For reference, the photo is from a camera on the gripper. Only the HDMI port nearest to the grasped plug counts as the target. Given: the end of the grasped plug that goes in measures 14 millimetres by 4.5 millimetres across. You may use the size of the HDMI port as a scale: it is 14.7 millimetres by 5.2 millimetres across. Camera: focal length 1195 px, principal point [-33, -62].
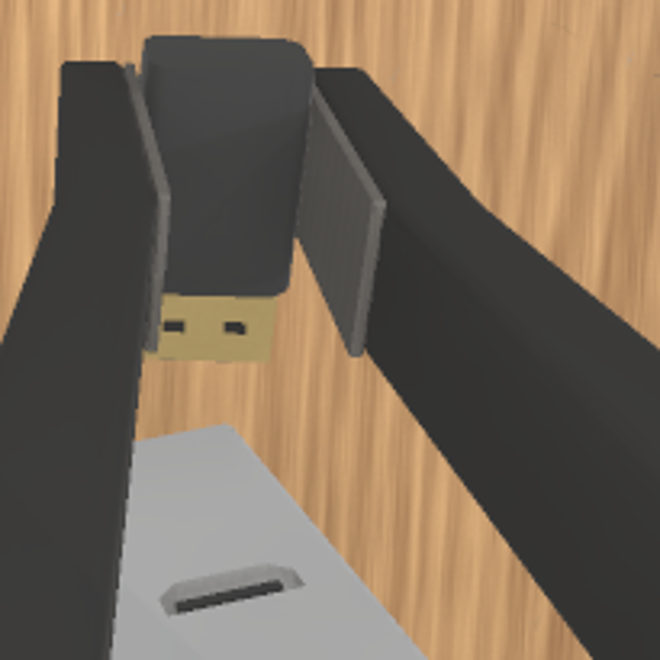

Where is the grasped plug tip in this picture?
[197, 348]
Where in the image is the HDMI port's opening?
[228, 586]
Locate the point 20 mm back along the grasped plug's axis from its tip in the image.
[214, 178]
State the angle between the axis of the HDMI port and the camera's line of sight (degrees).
59
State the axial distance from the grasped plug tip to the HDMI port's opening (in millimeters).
24.0
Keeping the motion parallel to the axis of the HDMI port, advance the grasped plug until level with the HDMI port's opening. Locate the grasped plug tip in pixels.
[225, 572]
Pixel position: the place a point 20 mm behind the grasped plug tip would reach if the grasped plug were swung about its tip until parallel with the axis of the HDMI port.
[173, 159]
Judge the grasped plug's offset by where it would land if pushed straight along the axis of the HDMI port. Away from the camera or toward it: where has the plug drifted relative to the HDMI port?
Away from it
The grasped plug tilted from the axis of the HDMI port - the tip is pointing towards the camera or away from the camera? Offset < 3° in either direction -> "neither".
away
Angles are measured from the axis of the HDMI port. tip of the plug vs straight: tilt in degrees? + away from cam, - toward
+15°
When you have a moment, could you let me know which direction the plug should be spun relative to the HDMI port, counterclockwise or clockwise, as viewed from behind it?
Counterclockwise
